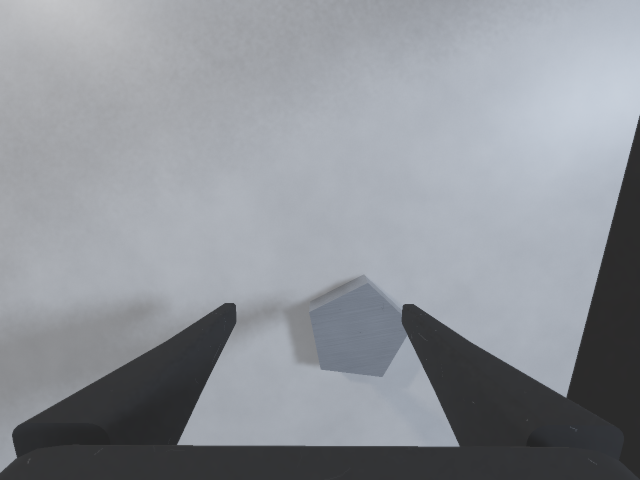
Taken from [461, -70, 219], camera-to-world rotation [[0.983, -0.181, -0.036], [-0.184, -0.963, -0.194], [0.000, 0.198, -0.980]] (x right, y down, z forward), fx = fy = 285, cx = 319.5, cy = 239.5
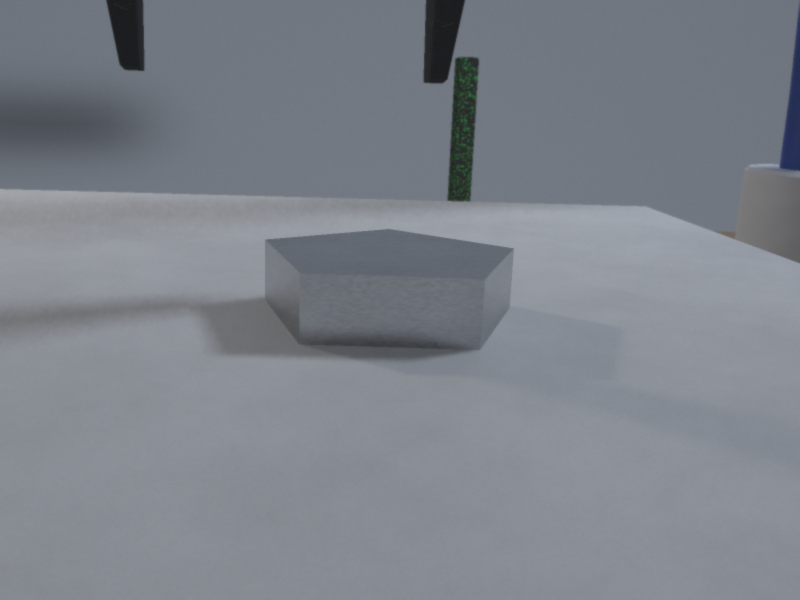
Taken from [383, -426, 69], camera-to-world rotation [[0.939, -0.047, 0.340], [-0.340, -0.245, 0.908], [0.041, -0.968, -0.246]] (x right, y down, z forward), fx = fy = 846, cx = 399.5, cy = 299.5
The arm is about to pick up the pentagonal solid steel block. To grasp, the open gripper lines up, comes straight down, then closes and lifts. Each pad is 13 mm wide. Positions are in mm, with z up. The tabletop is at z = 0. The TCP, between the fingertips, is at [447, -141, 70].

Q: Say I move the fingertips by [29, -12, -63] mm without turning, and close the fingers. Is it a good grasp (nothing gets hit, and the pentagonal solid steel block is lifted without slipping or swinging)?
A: No

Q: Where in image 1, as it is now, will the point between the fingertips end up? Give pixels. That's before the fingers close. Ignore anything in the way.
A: [358, 284]

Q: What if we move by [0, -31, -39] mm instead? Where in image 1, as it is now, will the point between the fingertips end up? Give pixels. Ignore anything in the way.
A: [327, 328]

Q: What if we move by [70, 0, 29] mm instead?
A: [471, 315]
